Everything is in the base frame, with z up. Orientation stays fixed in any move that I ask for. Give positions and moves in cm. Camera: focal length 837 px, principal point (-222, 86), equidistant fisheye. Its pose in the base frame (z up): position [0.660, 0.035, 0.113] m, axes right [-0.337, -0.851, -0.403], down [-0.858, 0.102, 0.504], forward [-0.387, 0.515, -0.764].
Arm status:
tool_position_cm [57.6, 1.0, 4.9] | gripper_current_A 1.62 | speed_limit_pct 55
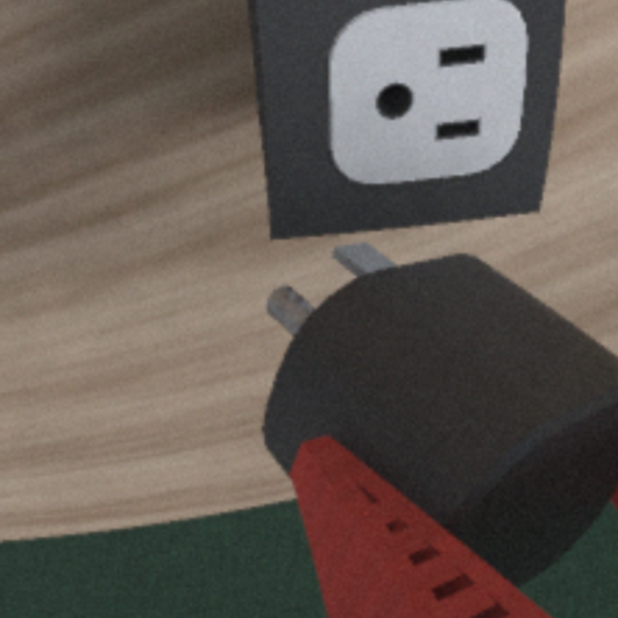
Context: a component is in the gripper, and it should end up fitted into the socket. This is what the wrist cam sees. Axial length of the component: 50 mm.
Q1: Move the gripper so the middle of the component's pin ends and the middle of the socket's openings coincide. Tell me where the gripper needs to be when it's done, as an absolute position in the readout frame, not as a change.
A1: [59.2, -1.2, 2.7]
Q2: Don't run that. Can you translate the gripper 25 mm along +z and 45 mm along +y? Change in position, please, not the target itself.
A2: [0.0, 4.5, 2.5]
